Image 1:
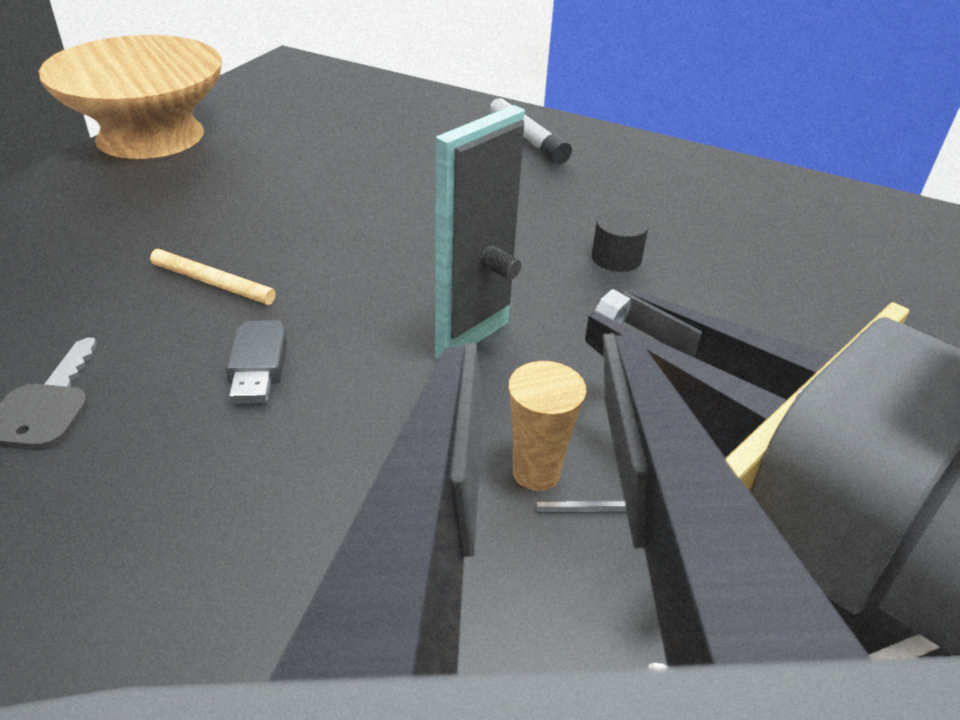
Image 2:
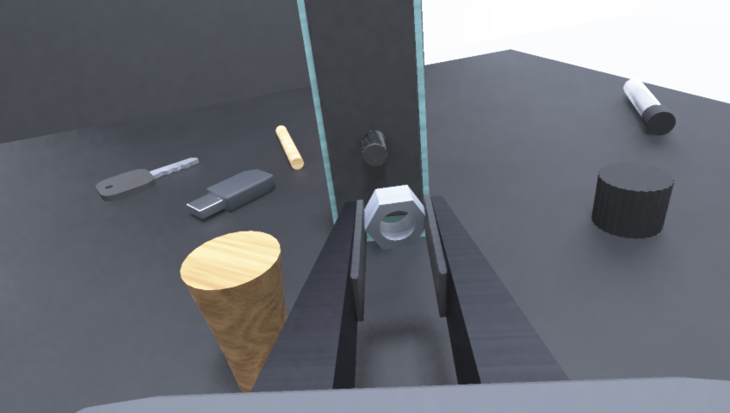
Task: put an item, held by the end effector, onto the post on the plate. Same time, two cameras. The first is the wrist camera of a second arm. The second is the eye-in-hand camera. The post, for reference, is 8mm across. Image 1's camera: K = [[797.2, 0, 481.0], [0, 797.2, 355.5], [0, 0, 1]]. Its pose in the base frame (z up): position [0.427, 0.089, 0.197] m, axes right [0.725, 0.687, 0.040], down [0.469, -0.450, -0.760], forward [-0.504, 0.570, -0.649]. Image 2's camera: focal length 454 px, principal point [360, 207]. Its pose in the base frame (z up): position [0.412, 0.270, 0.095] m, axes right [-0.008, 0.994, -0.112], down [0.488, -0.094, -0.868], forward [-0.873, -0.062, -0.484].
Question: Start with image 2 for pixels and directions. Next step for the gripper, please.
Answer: Tilt the item's rear end 6° left and 6° closer to the camera, pivoting on its leading end. Move the item 0.0035 m left and 0.0005 m farther from the camera. Then guide it straight on.
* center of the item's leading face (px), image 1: [601, 309]
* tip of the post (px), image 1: [514, 270]
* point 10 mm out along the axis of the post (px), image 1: [536, 282]
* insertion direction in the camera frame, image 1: [-0.73, -0.47, 0.50]
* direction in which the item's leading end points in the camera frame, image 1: [-0.79, -0.49, 0.37]
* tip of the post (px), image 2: [375, 155]
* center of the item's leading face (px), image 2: [392, 209]
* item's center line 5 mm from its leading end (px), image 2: [396, 221]
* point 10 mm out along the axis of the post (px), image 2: [375, 169]
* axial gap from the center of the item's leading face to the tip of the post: 0.0349 m
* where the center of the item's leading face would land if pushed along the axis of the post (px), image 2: [386, 153]
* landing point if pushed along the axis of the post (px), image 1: [521, 265]
